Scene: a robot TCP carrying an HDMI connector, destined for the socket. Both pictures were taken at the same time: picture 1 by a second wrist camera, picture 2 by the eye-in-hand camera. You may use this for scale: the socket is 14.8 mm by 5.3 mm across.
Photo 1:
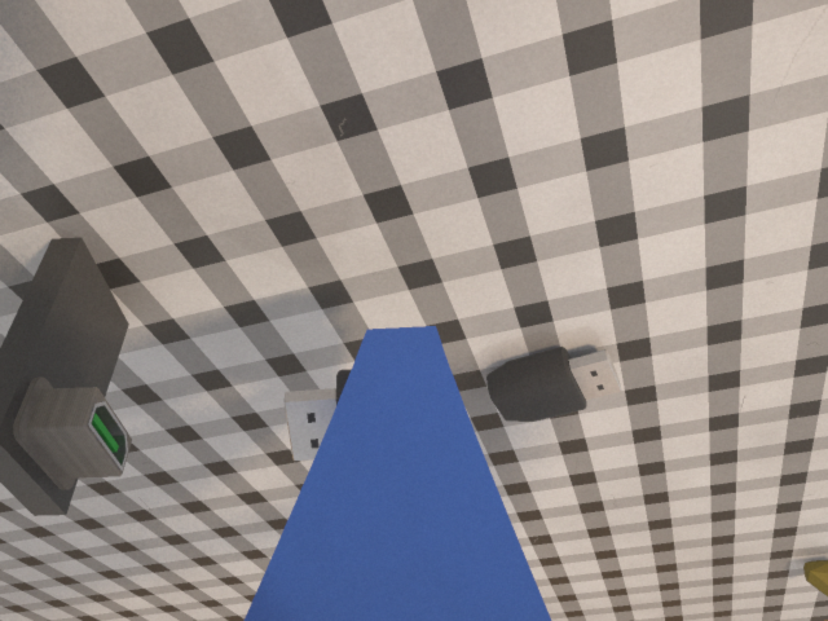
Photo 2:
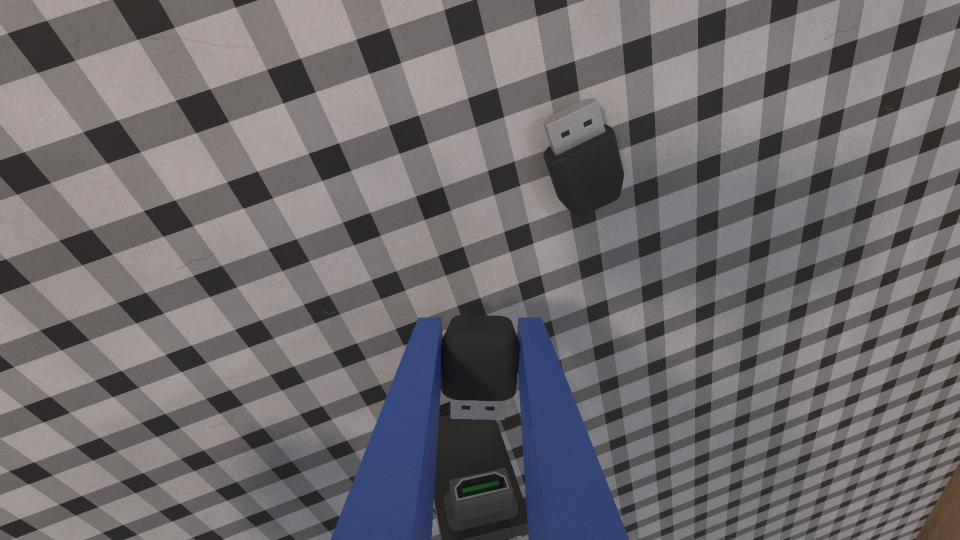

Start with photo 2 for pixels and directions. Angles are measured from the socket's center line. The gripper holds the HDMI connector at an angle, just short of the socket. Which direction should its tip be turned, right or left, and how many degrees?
Right, 1.9 degrees
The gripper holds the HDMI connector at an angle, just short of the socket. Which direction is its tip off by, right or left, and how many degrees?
Left, 1.9 degrees
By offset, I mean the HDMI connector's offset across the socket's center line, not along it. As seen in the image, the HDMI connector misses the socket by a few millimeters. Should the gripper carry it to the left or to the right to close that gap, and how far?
To the right, 1 mm
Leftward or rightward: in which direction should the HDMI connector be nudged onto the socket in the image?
Rightward
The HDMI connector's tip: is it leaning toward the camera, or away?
toward
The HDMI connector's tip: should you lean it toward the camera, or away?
away
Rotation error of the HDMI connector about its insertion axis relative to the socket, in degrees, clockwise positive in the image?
+14.2
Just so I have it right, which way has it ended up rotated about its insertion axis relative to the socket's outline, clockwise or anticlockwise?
Clockwise
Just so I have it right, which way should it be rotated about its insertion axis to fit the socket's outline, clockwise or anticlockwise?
Anticlockwise
